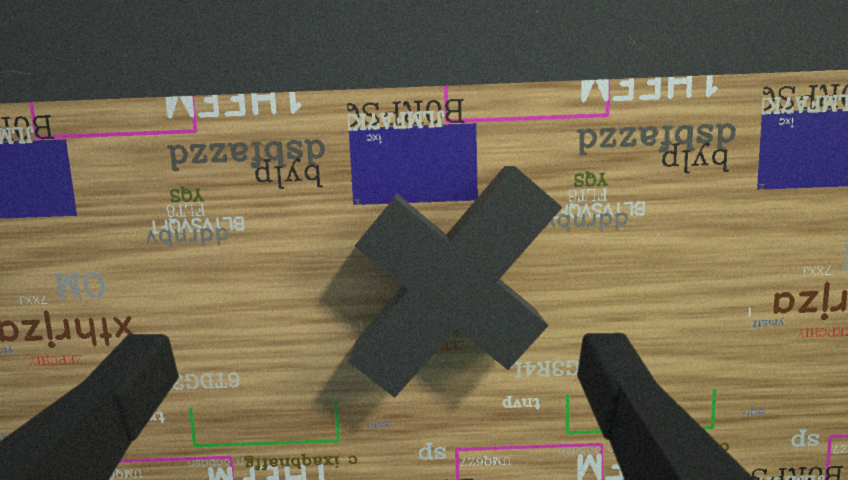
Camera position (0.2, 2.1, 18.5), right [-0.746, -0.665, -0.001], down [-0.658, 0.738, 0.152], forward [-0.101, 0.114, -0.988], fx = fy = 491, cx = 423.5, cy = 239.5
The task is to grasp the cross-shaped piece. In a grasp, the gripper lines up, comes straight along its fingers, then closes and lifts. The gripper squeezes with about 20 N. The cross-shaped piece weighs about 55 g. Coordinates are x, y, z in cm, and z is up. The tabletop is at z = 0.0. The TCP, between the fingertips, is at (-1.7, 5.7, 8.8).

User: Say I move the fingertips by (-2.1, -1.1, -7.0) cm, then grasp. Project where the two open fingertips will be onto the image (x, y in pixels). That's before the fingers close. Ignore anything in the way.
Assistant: (340, 294) and (580, 294)

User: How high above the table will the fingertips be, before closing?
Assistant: 1.8 cm

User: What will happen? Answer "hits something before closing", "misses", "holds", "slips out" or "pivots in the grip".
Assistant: holds
